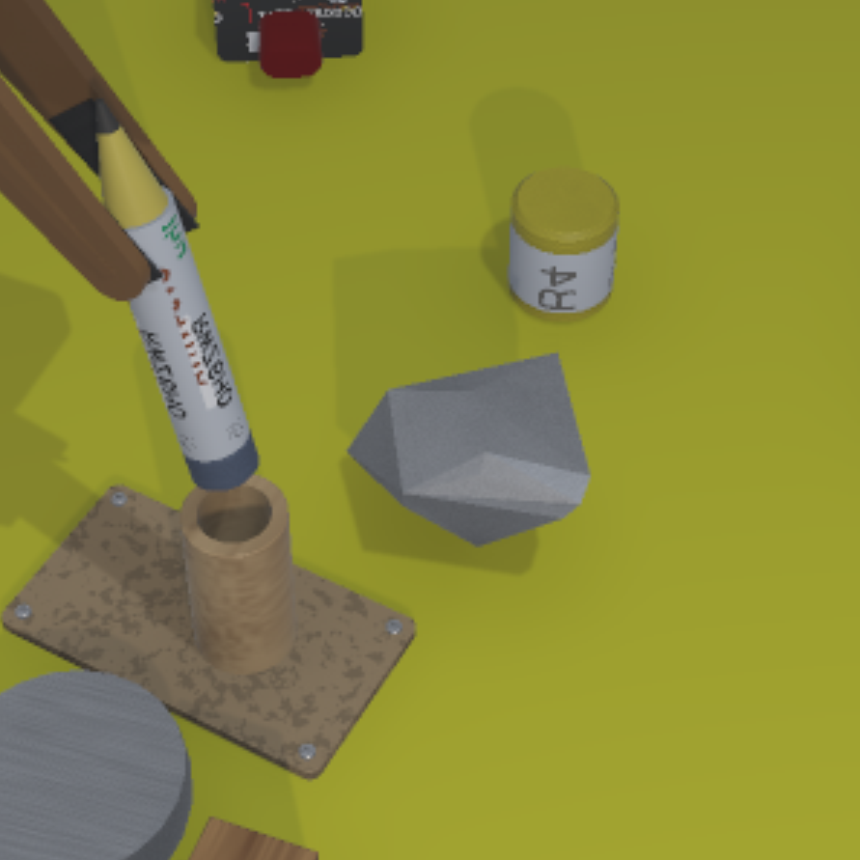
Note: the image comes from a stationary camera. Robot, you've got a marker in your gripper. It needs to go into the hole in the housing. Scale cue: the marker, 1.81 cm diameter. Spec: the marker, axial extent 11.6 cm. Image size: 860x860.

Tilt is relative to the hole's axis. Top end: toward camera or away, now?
away
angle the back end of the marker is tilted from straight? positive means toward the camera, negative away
-8°
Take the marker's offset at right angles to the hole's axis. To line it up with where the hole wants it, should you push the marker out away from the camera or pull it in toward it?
Push out
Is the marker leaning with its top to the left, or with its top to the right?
Top to the left
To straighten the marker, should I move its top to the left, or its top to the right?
Top to the right
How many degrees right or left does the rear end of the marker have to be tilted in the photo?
10° right.
